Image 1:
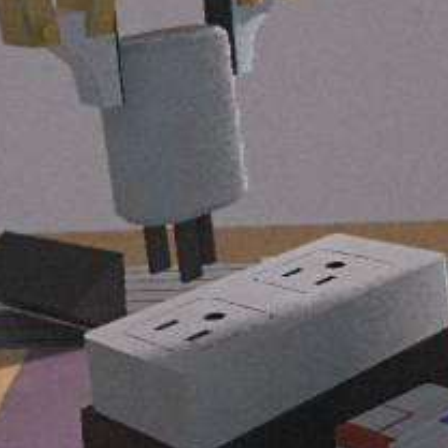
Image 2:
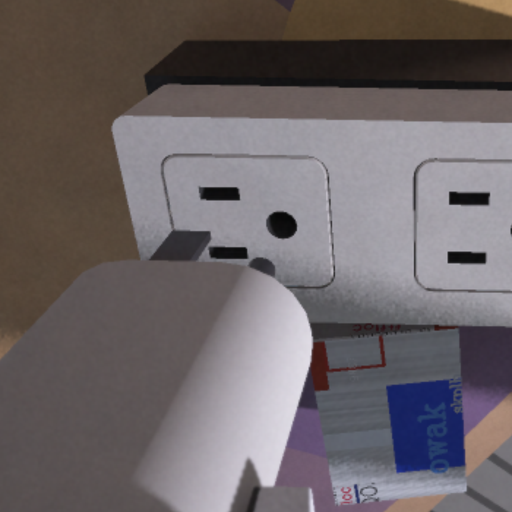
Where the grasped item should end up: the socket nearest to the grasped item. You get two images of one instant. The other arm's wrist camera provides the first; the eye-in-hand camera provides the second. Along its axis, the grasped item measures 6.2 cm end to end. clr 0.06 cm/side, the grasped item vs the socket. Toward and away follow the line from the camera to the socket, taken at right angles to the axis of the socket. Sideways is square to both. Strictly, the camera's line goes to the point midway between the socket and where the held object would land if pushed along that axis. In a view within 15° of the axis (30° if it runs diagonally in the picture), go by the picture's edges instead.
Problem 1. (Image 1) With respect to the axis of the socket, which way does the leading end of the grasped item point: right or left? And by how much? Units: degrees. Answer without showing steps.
0 deg
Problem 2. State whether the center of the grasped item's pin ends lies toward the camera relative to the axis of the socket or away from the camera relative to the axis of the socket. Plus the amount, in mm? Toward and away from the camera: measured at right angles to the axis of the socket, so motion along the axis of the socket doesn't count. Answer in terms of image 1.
toward, 0.4 mm
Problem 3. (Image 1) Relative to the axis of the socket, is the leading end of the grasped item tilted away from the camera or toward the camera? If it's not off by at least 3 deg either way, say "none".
none
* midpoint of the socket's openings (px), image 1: [197, 323]
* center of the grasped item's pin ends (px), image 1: [191, 269]
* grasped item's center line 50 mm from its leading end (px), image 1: [165, 79]
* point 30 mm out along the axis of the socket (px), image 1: [182, 211]
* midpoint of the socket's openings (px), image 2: [250, 224]
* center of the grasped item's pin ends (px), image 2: [228, 267]
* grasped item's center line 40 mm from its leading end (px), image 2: [124, 446]
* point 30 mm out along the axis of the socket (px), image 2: [197, 318]
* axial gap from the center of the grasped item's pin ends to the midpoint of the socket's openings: 14.6 mm
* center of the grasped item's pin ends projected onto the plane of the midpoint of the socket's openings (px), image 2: [251, 227]
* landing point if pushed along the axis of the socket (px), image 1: [198, 324]
